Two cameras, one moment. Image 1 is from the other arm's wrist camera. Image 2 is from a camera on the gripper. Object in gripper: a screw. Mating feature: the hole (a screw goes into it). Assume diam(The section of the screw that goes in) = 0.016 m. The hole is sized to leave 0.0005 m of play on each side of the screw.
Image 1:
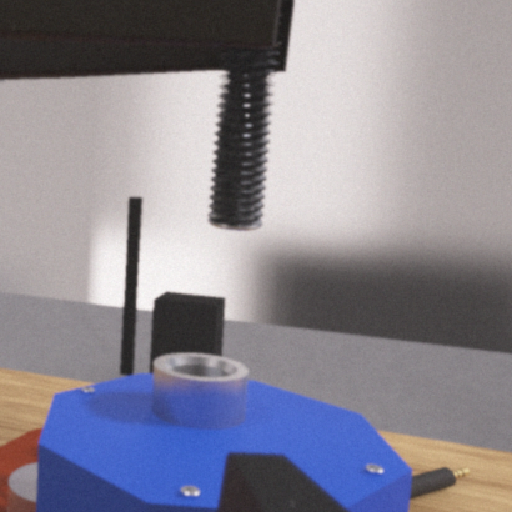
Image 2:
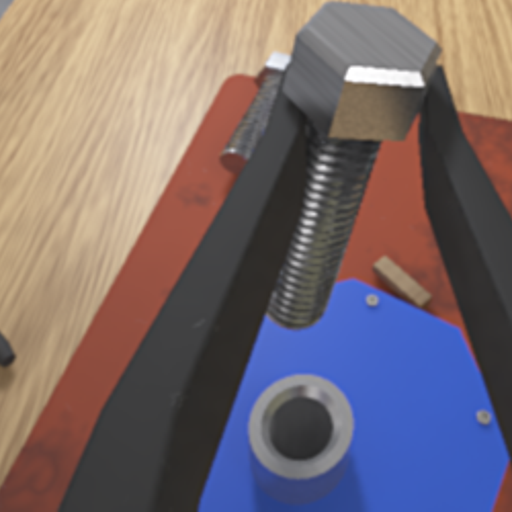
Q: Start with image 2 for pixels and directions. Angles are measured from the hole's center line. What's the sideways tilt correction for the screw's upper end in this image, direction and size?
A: Left, 9°

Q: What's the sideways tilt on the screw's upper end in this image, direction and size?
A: Right, 9°

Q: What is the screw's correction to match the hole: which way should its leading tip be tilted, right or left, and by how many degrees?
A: Right, 9 degrees

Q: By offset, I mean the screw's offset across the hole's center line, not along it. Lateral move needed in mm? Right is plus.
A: 3.4 mm

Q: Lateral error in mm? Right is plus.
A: -3.4 mm

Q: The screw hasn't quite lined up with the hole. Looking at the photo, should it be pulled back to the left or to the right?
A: It should be pulled back to the right.

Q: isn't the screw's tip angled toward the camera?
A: yes

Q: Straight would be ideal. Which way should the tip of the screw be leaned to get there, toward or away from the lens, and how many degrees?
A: Away from the lens, 2°

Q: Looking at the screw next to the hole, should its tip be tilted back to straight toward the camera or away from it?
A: Its tip should be tilted back away from the camera.

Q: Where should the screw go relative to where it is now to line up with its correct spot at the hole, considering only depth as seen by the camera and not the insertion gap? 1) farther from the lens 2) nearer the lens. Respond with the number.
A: 2

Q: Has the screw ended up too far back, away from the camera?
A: Yes
